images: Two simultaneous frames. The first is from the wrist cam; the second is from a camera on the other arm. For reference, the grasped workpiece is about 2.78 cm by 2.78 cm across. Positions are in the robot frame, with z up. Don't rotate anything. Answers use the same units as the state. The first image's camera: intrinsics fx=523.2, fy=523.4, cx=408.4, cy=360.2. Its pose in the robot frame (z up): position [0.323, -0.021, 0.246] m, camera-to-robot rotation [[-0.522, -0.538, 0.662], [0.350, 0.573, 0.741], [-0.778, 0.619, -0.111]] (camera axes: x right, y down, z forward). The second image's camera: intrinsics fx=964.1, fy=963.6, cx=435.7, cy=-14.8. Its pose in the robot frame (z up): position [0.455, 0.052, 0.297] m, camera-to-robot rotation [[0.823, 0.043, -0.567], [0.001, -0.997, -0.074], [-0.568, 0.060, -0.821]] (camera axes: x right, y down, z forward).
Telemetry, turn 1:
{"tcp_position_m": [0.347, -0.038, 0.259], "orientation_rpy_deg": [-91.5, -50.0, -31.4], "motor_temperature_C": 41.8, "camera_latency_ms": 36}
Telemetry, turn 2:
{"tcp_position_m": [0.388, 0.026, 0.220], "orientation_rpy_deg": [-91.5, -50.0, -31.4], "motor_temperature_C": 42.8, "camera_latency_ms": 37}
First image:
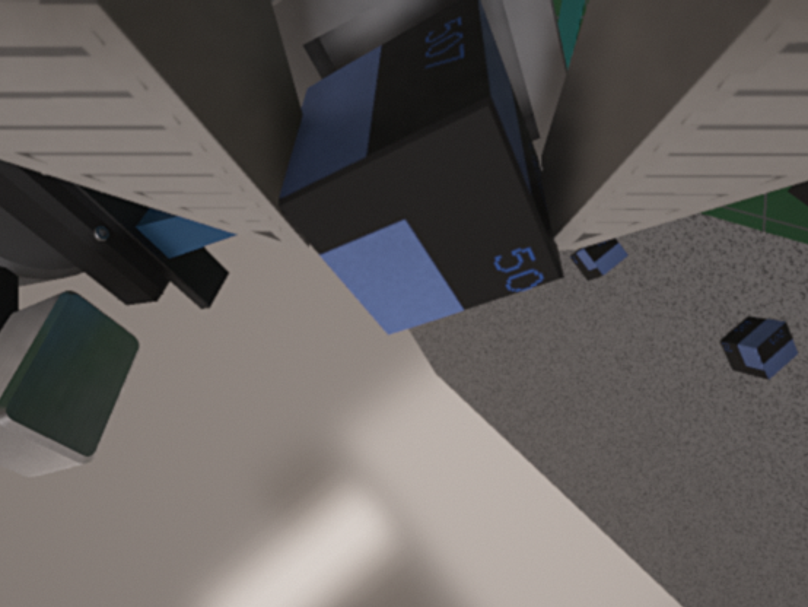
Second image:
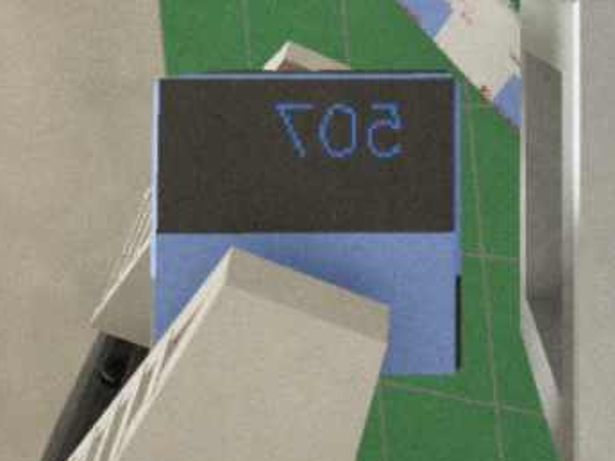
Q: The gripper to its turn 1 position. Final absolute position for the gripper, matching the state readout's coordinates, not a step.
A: [0.347, -0.038, 0.259]
